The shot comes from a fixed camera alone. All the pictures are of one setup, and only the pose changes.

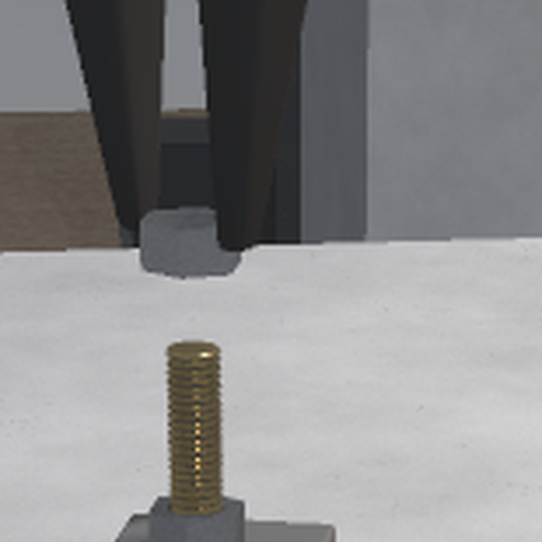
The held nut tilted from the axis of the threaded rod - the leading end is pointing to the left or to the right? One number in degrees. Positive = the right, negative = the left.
0.0

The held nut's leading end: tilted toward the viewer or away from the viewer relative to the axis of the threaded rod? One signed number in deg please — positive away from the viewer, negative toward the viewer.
0.0
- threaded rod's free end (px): (193, 347)
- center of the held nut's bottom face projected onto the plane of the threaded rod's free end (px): (193, 347)
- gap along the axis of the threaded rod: 11.5 mm

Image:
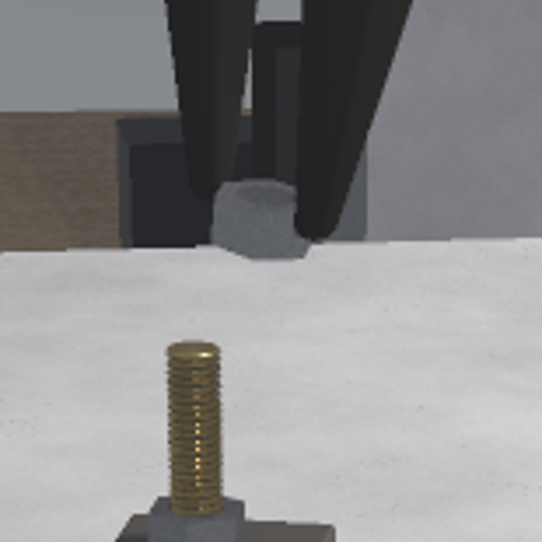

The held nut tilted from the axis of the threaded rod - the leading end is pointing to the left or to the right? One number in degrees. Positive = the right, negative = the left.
-5.5

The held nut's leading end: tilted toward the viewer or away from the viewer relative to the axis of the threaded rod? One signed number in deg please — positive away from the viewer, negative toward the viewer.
5.6
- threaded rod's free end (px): (193, 347)
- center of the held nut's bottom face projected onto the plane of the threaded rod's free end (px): (263, 364)
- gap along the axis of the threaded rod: 16.6 mm

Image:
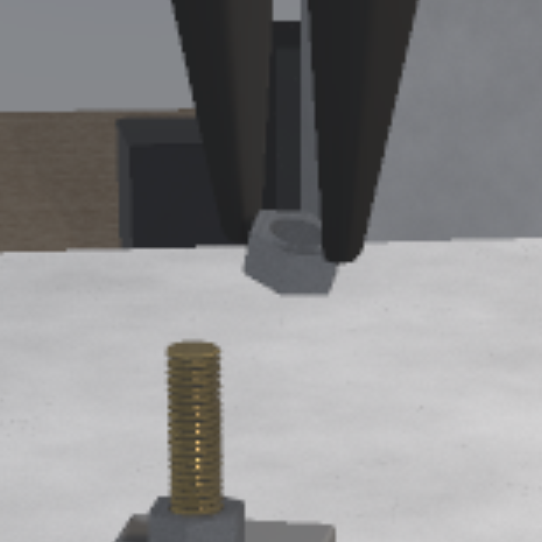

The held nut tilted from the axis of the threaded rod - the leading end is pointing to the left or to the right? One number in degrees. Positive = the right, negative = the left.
-10.7

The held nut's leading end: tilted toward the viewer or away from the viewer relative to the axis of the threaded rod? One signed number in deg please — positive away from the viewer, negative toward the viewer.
14.2
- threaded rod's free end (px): (193, 347)
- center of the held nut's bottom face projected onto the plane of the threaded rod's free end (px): (289, 324)
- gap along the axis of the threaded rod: 7.4 mm

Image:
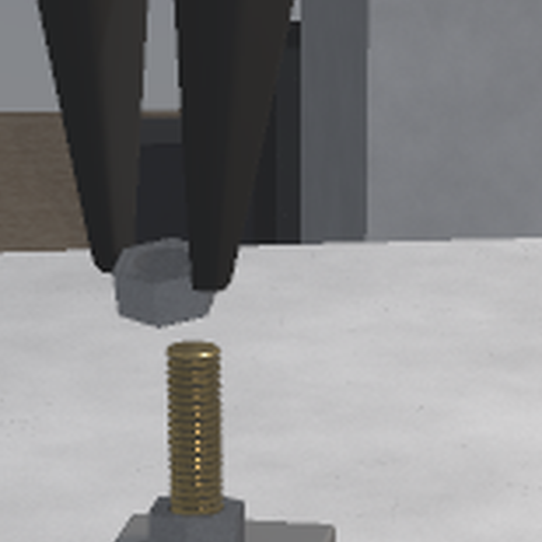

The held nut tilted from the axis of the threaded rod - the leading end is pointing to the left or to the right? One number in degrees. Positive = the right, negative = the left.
5.3

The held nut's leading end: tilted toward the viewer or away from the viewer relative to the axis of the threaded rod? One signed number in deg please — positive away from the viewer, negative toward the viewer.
12.2
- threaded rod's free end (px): (193, 347)
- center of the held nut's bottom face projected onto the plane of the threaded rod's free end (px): (169, 342)
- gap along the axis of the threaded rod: 5.4 mm

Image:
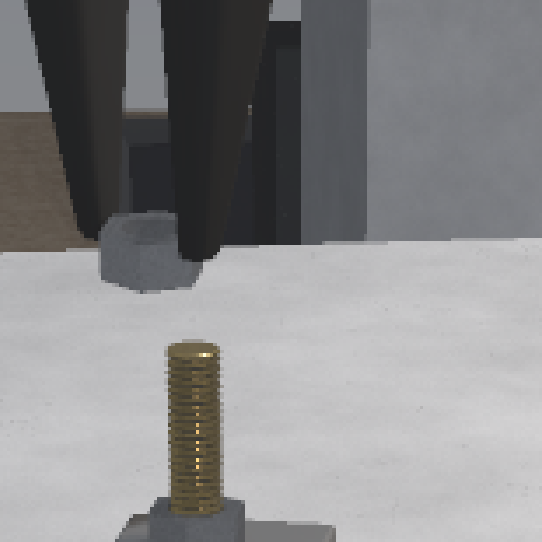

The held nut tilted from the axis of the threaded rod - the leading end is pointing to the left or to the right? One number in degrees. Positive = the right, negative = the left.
-0.5

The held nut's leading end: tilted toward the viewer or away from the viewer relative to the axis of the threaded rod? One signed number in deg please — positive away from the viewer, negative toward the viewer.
6.2
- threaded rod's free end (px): (193, 347)
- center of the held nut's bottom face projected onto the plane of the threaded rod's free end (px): (154, 356)
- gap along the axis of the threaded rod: 11.4 mm

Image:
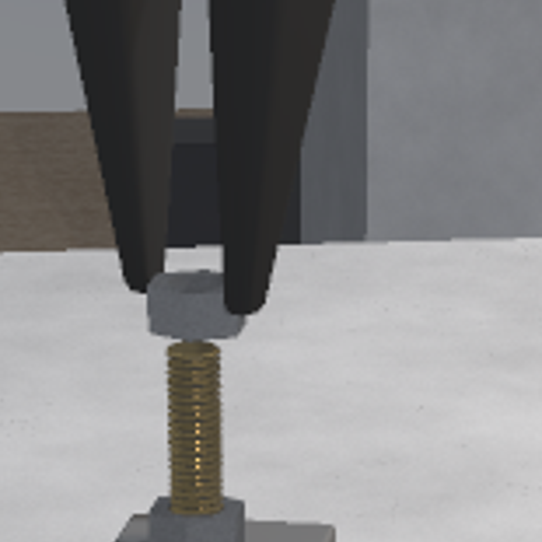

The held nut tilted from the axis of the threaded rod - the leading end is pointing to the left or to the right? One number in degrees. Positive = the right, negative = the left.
0.0

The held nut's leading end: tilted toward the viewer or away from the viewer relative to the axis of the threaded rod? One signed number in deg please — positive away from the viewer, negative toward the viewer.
0.0
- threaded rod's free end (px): (193, 347)
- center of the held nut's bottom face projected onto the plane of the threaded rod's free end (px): (198, 345)
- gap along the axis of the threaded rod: 2.4 mm

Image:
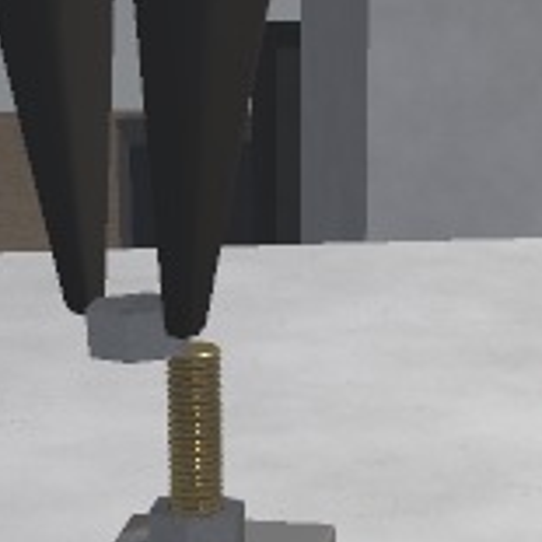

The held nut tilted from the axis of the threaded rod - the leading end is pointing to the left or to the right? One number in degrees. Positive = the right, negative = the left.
2.4

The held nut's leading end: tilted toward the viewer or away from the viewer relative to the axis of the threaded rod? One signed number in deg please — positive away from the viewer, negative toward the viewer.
-2.4
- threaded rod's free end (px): (193, 347)
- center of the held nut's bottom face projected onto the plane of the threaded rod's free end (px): (141, 361)
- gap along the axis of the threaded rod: 1.3 mm
